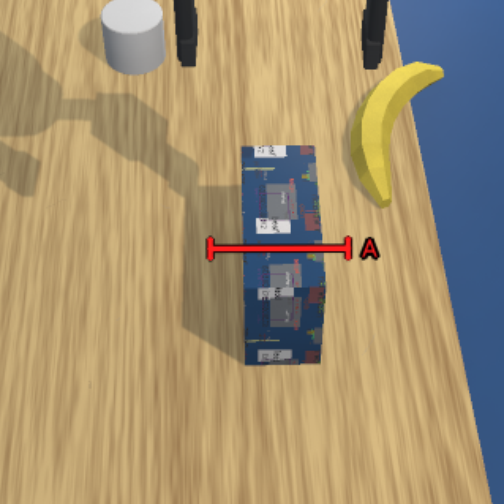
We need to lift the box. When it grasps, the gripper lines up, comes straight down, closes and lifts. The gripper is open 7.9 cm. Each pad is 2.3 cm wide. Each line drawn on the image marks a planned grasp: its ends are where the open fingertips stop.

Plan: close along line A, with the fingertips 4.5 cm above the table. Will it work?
Yes
